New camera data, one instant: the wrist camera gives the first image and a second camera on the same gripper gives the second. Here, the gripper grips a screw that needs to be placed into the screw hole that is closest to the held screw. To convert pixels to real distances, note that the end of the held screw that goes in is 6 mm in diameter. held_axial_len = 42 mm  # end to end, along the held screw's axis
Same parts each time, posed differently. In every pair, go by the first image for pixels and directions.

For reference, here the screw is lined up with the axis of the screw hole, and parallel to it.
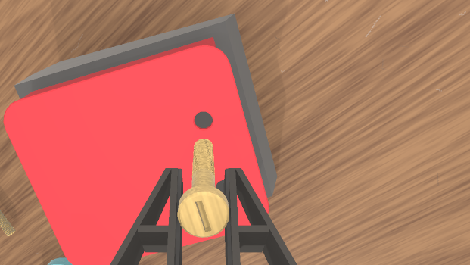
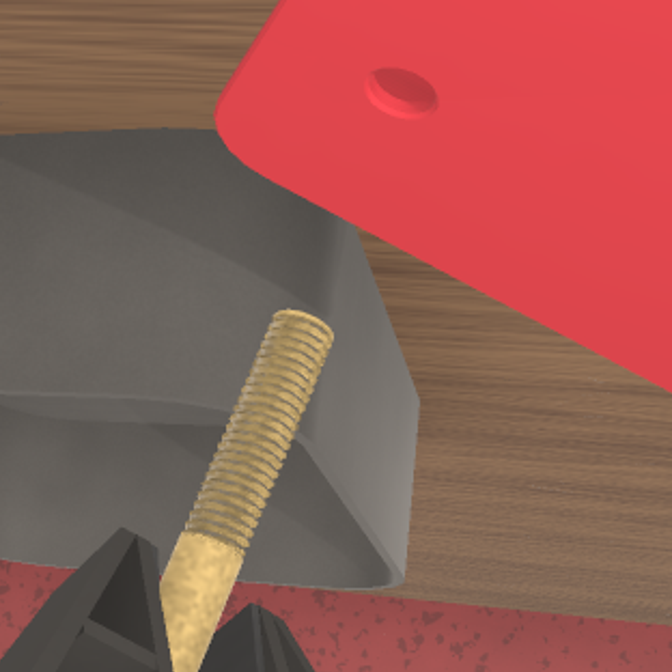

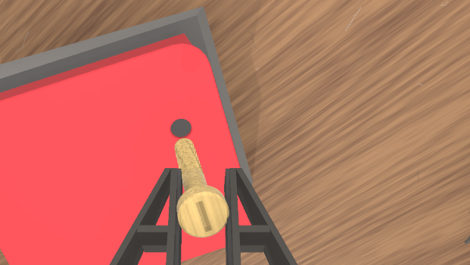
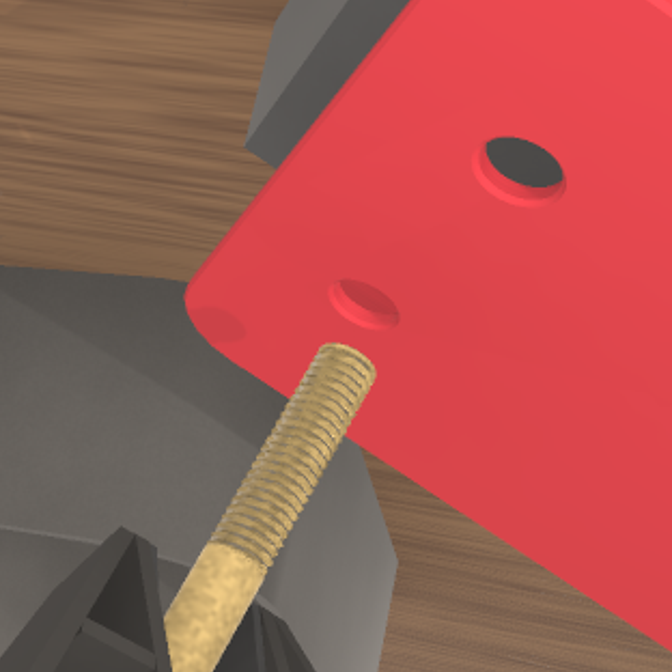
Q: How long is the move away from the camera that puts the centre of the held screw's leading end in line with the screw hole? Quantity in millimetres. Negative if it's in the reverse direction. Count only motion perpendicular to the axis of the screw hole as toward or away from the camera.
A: -2.9

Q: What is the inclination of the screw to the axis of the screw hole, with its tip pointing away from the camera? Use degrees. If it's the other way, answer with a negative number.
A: 0

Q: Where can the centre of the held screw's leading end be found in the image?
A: (183, 146)

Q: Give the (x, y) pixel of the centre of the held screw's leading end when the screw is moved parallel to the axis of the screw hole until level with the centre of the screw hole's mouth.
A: (181, 137)

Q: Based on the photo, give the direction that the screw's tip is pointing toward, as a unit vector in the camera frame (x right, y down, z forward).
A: [-0.14, -0.36, 0.92]

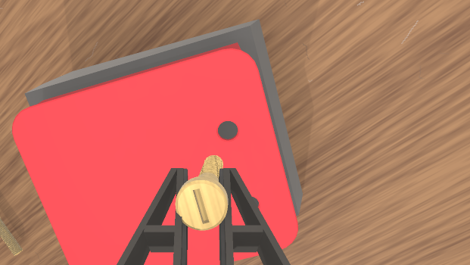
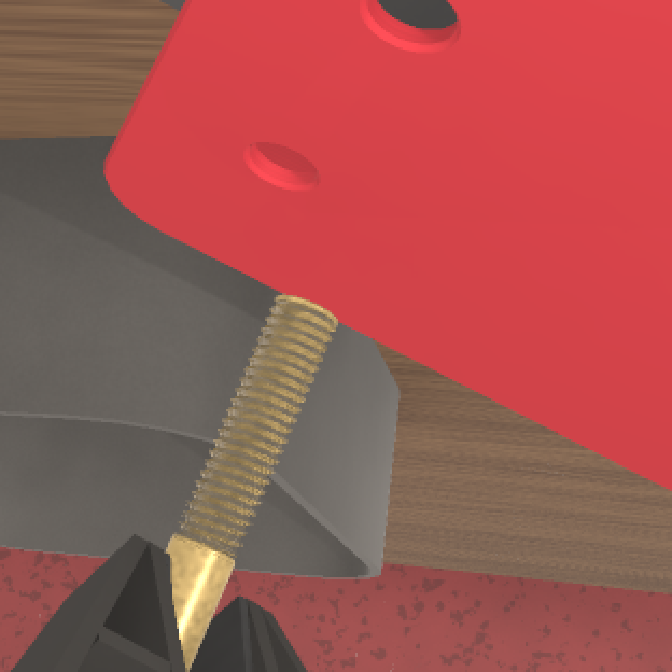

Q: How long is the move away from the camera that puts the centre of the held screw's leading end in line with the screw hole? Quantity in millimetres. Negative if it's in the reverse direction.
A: -6.4

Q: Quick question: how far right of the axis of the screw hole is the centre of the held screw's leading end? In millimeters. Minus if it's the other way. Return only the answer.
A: -5.0

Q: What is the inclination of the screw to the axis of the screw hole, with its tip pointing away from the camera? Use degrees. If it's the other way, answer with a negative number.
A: 8

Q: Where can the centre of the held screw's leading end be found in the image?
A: (213, 164)

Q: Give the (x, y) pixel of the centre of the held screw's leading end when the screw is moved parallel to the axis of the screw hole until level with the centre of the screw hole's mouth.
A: (213, 150)

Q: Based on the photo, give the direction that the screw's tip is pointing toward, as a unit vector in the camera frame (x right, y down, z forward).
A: [0.09, -0.17, 0.98]

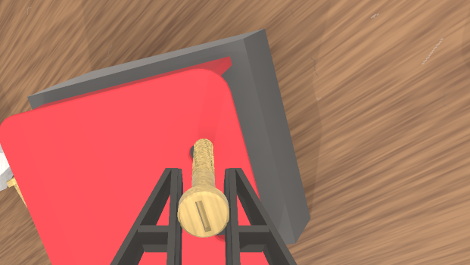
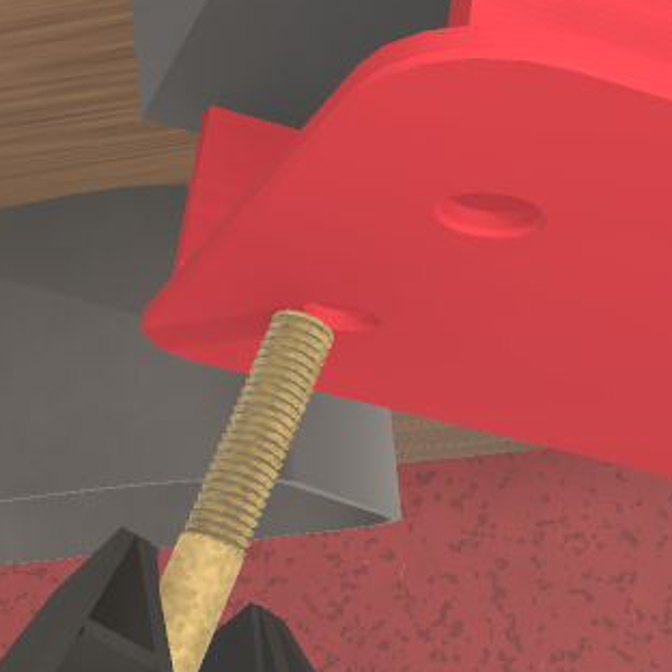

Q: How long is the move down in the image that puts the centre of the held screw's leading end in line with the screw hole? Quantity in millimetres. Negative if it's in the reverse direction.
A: 2.9

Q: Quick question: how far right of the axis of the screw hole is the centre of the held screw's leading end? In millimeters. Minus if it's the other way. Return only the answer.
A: 1.6

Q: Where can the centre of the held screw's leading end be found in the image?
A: (203, 147)

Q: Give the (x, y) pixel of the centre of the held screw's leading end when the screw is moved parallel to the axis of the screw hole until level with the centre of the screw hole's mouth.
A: (204, 146)

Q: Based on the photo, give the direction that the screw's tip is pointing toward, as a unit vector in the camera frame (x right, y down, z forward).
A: [0.00, -0.35, 0.94]

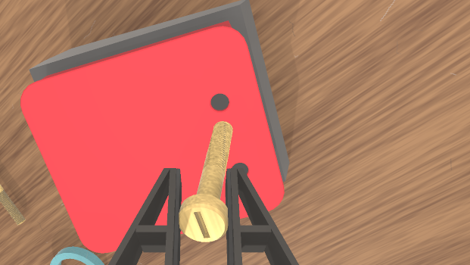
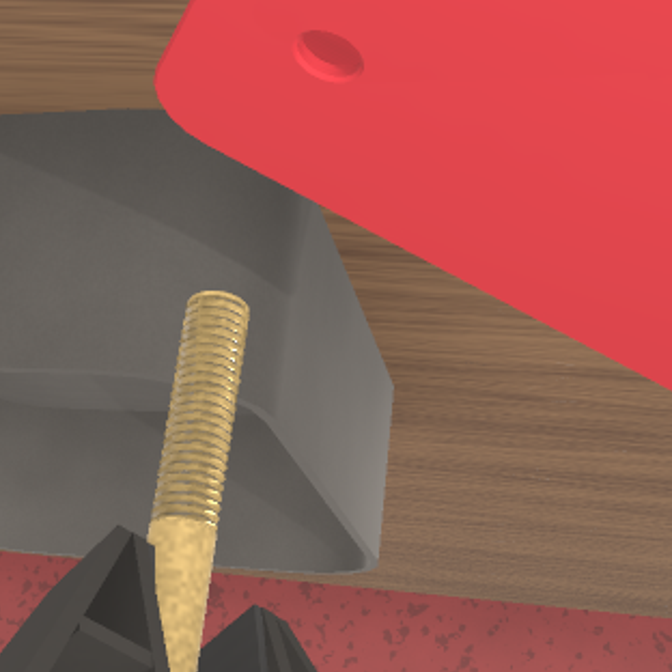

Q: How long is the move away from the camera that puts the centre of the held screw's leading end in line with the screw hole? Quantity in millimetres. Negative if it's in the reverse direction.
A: 0.0

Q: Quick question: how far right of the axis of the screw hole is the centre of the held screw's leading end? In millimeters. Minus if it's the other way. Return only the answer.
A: 0.0

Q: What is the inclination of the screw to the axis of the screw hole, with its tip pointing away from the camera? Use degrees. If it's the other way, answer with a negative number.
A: -11

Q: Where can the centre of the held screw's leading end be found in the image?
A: (223, 129)

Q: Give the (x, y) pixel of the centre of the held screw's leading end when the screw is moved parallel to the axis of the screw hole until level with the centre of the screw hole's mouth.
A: (219, 102)

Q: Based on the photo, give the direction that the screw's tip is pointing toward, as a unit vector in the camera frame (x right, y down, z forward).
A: [0.15, -0.53, 0.83]
